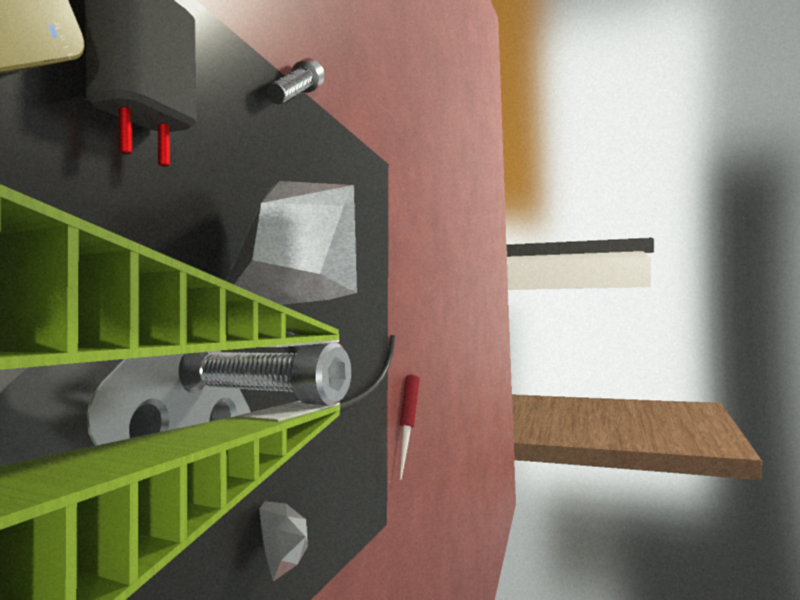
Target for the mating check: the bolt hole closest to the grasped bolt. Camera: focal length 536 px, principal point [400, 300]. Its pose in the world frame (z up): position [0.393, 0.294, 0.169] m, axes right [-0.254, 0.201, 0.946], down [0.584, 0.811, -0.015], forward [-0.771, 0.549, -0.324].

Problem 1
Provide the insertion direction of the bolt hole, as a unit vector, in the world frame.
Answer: [0.00, 0.00, -1.00]
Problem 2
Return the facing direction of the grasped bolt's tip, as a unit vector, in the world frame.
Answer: [-0.09, 0.08, -0.99]
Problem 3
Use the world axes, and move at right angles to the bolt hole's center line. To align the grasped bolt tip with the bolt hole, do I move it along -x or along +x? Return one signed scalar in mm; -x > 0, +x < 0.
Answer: -2.7
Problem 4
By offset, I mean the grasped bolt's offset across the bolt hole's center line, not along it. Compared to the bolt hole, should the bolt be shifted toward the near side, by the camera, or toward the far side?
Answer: Toward the near side, 3.8 mm.
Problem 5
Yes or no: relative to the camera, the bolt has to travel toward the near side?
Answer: Yes
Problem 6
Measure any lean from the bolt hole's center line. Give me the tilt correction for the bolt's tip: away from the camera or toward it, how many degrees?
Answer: Toward the camera, 6.9°
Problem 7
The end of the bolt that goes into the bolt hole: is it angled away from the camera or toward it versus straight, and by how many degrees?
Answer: Away from the camera, 6.9°
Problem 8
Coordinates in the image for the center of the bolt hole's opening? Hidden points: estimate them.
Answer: [195, 368]
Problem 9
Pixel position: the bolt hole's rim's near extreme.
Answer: [182, 368]
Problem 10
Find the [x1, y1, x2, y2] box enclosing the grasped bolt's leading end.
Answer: [198, 352, 224, 386]
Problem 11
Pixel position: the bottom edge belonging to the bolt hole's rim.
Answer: [193, 388]
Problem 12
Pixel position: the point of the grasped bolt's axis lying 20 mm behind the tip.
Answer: [258, 371]
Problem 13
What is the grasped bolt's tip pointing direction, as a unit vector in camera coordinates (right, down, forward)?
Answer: [-0.90, 0.03, 0.43]
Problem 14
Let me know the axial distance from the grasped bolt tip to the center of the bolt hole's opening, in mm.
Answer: 3.7
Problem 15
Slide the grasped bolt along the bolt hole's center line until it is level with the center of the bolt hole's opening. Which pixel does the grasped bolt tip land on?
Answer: [202, 369]
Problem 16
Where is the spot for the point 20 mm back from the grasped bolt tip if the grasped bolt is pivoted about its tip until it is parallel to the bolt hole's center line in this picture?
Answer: [263, 371]
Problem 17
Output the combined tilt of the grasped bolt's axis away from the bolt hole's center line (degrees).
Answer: 6.9
